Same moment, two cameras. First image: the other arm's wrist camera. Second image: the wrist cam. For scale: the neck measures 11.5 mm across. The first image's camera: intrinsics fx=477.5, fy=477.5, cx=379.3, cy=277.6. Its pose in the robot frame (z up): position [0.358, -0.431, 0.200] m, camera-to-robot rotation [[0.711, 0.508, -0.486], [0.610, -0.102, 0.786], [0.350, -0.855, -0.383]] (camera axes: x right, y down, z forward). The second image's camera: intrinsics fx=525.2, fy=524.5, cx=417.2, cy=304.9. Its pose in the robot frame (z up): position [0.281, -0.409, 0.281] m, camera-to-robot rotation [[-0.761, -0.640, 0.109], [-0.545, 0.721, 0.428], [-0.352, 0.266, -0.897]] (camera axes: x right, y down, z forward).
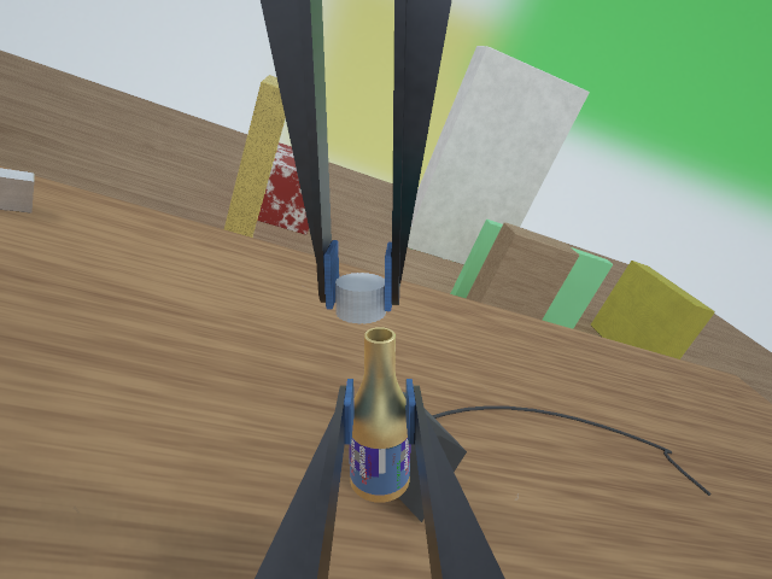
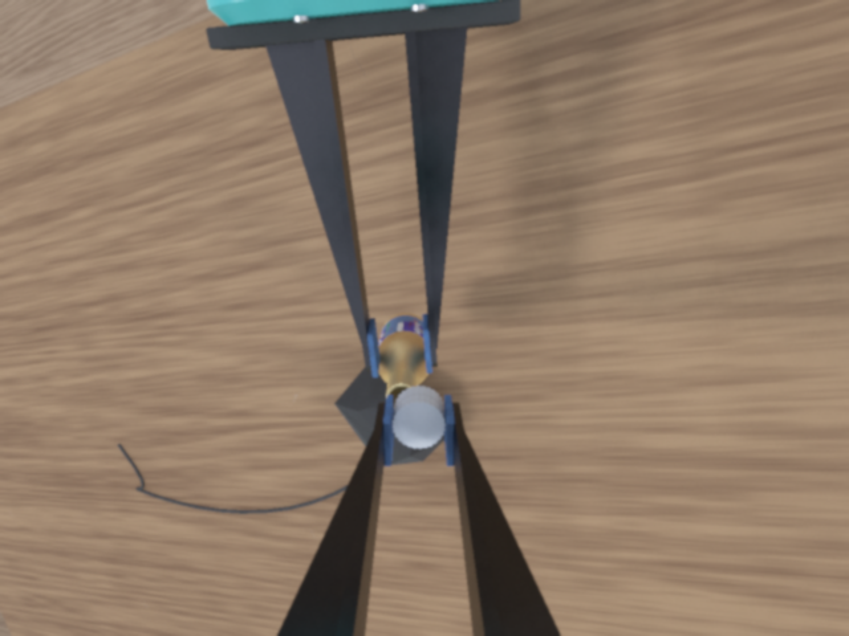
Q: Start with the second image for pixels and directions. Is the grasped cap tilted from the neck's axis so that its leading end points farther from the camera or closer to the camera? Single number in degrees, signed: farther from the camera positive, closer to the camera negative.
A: -2
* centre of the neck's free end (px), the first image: (379, 334)
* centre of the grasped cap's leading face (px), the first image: (360, 312)
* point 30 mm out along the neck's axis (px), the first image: (379, 257)
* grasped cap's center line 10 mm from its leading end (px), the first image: (360, 286)
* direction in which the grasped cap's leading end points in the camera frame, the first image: [-0.02, 0.93, 0.36]
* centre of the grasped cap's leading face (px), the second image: (419, 408)
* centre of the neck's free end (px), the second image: (401, 398)
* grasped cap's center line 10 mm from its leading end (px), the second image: (418, 422)
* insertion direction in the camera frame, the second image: [0.00, -0.28, 0.96]
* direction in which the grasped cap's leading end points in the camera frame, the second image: [0.02, -0.31, 0.95]
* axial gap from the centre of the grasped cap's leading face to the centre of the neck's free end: 8.9 mm
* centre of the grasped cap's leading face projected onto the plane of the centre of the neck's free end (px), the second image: (419, 397)
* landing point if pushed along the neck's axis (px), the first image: (361, 334)
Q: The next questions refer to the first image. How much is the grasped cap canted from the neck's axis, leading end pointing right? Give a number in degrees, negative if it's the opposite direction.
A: -1
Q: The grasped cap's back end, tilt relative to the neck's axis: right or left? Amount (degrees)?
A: right, 1°
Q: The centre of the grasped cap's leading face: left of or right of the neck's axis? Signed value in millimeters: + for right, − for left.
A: -6.8
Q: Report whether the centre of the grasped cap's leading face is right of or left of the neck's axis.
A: left
